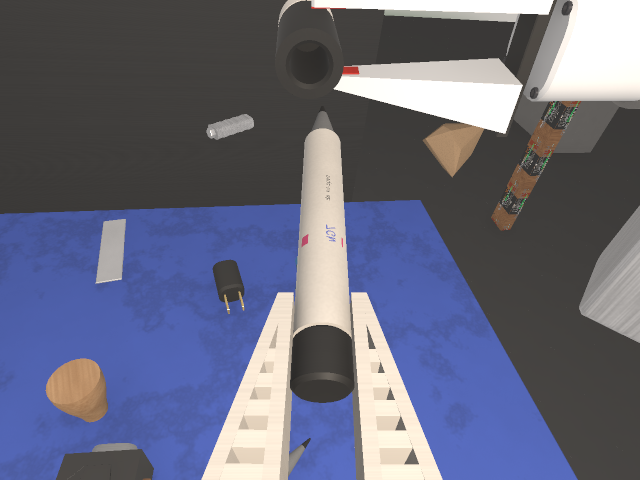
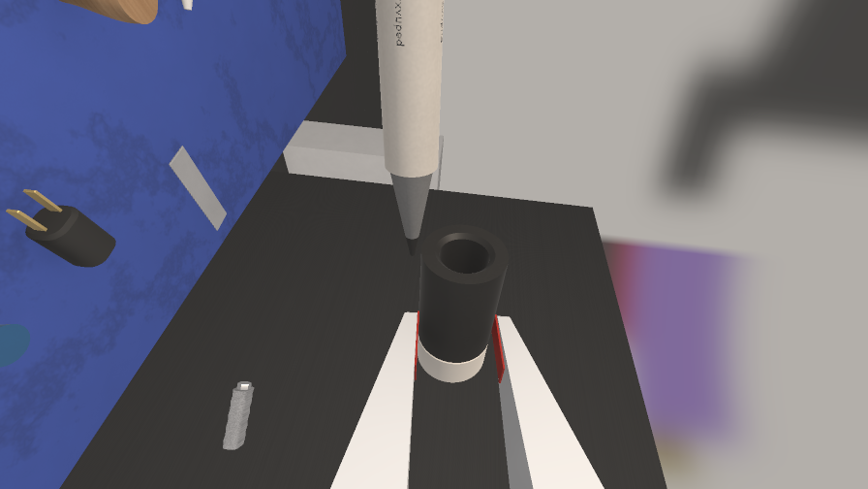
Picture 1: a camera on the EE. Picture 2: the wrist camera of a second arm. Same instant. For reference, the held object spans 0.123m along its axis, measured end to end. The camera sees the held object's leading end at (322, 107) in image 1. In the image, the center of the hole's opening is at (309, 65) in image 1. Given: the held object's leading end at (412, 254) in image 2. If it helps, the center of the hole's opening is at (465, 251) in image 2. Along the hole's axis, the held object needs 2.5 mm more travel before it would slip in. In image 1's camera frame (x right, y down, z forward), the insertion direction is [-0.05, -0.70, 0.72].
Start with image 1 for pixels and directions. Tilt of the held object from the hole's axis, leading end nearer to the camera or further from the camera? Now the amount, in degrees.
nearer, 1.2°
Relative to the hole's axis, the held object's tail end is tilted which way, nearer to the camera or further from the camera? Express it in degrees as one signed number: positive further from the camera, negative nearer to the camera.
1.2
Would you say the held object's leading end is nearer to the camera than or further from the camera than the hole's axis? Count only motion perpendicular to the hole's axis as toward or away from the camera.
further
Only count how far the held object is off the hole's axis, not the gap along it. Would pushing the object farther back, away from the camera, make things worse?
Yes
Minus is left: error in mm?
3.5 mm
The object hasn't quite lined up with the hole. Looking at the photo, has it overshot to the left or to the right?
It has overshot to the right.
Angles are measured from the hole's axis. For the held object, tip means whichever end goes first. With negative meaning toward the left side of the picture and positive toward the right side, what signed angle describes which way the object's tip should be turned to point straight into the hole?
-3.3°
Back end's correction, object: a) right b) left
a
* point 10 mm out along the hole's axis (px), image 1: (310, 75)
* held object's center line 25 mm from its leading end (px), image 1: (322, 138)
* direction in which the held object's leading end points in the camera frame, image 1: [0.01, -0.72, 0.70]
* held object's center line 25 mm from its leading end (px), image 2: (411, 180)
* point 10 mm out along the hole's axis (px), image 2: (468, 227)
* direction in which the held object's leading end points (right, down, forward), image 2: [-0.03, 0.79, 0.62]
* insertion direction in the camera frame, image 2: [-0.05, 0.75, 0.66]
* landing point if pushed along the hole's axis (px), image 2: (412, 260)
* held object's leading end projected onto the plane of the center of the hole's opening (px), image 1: (322, 104)
